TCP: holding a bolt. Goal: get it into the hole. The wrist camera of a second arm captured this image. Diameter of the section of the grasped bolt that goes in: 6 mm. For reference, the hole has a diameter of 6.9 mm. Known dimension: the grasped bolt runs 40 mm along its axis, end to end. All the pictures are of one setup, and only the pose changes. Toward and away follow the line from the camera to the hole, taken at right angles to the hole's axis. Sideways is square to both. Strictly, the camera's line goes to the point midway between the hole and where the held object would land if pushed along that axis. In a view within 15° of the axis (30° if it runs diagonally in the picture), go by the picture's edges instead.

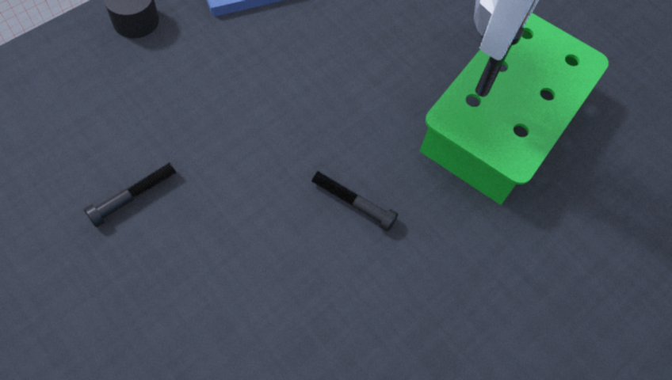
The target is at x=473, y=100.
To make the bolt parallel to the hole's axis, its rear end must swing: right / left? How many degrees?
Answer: 0°
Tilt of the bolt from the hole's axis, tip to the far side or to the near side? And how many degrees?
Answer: 0°
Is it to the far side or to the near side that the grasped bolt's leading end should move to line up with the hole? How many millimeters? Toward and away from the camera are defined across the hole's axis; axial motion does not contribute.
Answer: 0.4 mm to the far side
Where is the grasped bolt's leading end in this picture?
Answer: x=481, y=91
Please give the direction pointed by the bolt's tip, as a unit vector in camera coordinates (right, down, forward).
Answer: [-0.07, 0.44, 0.90]

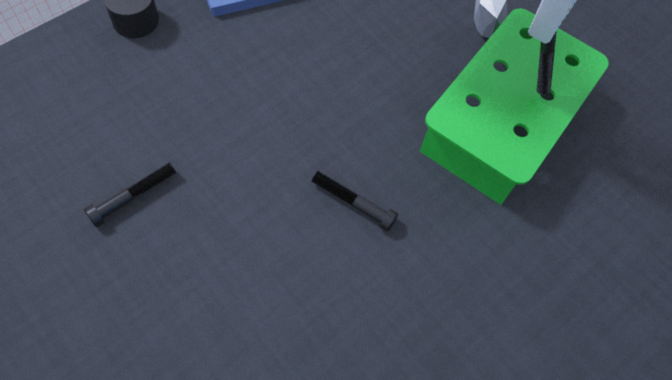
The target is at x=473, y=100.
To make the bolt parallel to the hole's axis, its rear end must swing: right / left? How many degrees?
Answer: 20° right
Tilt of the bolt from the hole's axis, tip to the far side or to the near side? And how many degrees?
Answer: 10° to the near side
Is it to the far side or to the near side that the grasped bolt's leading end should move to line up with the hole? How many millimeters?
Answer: 17.7 mm to the near side
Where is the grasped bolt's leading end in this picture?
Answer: x=543, y=91
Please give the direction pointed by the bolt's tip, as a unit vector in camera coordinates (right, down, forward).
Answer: [0.16, 0.70, 0.70]

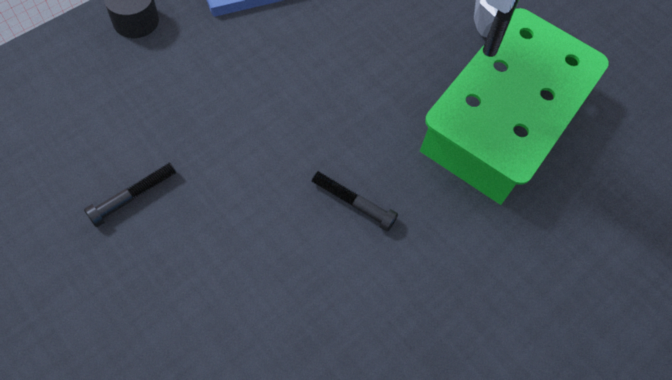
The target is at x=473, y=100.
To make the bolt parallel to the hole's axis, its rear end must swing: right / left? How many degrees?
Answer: 2° right
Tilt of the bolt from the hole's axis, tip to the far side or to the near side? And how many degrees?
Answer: 1° to the far side
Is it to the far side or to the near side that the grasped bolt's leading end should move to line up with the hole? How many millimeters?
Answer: 2.4 mm to the near side
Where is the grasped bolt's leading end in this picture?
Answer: x=489, y=51
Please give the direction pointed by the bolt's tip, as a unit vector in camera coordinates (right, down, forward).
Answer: [-0.03, 0.43, 0.90]

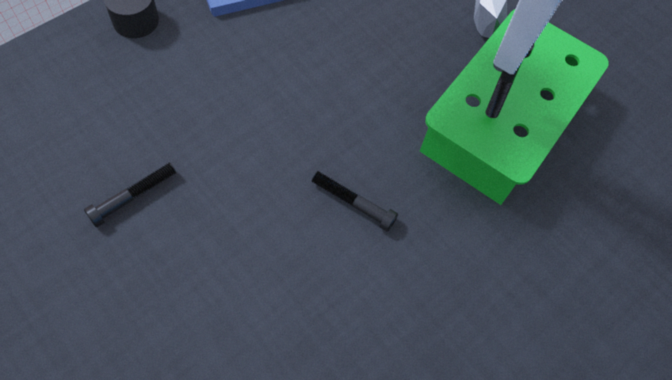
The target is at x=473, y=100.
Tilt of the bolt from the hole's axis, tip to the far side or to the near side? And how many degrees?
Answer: 9° to the near side
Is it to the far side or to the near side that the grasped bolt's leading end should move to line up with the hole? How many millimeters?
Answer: 4.2 mm to the far side
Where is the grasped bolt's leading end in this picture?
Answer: x=491, y=113
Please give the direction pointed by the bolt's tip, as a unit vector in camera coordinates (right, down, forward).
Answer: [-0.09, 0.58, 0.81]

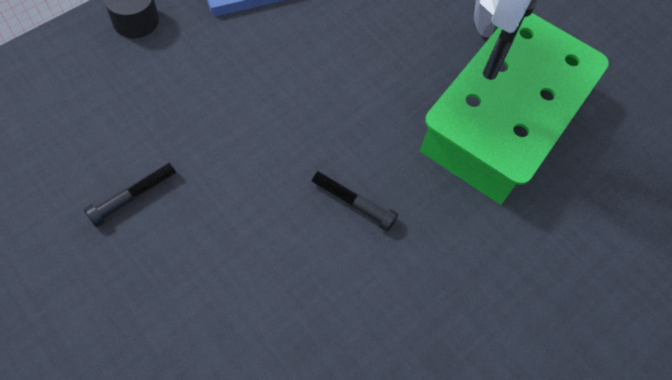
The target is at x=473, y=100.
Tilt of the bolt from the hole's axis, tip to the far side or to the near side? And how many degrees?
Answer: 5° to the near side
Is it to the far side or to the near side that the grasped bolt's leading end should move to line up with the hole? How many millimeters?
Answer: 0.4 mm to the far side
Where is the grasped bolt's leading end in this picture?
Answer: x=489, y=74
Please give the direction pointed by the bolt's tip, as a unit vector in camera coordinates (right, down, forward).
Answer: [-0.10, 0.51, 0.85]

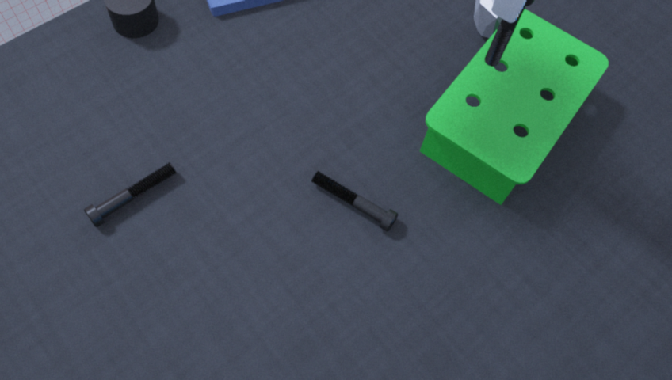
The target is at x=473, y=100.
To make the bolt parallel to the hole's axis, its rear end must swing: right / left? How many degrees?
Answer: 0°
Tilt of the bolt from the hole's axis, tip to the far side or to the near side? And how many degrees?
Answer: 0°
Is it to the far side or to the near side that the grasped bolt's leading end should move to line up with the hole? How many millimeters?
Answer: 0.0 mm
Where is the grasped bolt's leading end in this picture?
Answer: x=491, y=60
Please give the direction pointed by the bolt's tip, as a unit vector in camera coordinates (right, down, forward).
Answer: [-0.07, 0.44, 0.90]
